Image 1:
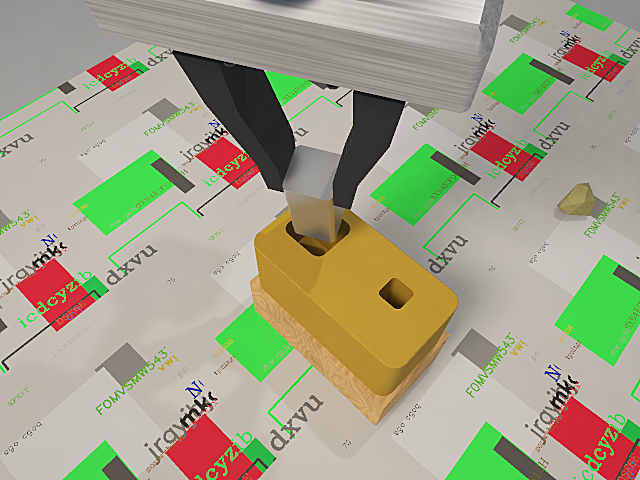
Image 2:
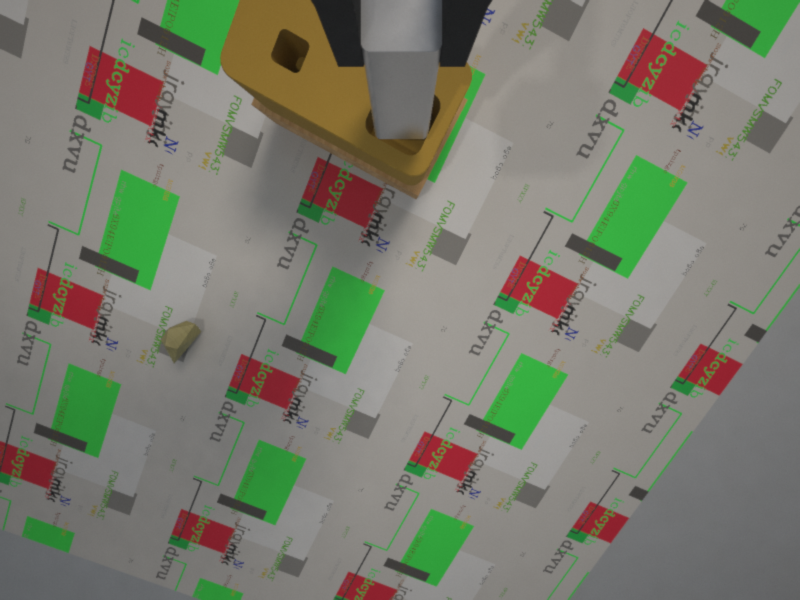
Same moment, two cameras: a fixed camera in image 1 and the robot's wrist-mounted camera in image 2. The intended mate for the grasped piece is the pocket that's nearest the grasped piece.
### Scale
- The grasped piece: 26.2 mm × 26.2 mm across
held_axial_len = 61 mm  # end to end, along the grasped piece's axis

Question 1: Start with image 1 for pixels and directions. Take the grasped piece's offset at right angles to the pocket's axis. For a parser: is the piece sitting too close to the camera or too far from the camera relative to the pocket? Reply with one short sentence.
It is too far from the camera.
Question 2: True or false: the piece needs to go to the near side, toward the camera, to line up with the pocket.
True
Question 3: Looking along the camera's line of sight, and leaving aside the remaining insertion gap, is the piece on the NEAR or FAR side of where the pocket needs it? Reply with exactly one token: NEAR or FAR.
FAR
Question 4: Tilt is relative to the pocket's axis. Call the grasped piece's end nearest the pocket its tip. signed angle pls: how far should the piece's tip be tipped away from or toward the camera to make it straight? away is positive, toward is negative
-13°
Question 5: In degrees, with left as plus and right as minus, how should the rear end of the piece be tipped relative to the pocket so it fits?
-4°
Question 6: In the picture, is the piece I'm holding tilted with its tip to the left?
No
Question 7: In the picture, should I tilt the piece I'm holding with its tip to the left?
Yes
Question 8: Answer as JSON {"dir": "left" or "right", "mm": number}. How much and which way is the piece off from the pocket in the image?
{"dir": "right", "mm": 0.9}
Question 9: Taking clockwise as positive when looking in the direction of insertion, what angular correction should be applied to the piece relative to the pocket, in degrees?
28°
